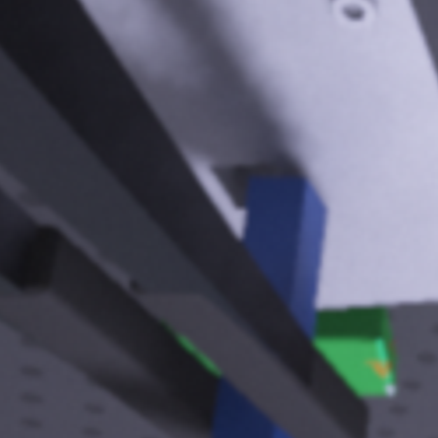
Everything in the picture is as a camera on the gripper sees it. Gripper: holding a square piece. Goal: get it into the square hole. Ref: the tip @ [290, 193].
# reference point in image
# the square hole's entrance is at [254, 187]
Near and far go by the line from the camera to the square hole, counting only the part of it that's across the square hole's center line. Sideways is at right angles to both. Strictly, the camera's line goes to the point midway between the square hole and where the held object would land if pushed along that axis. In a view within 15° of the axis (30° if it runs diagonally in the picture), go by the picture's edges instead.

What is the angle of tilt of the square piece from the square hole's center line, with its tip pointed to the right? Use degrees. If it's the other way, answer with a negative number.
1.2

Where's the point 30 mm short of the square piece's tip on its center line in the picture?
[259, 418]

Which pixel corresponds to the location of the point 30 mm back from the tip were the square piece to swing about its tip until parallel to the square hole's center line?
[267, 405]

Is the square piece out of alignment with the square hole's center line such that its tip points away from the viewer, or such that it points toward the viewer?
Toward

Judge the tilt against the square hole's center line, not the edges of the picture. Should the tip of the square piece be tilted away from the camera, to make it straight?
Yes

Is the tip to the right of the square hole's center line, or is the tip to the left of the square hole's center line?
Right

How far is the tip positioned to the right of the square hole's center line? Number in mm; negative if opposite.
4.1

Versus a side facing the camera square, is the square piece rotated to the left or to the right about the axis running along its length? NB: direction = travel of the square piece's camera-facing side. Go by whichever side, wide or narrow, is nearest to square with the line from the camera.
Left

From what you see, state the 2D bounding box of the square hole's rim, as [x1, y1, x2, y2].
[207, 162, 299, 210]

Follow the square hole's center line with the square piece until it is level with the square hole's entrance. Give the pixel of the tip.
[290, 188]

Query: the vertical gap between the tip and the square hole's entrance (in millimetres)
0.8 mm
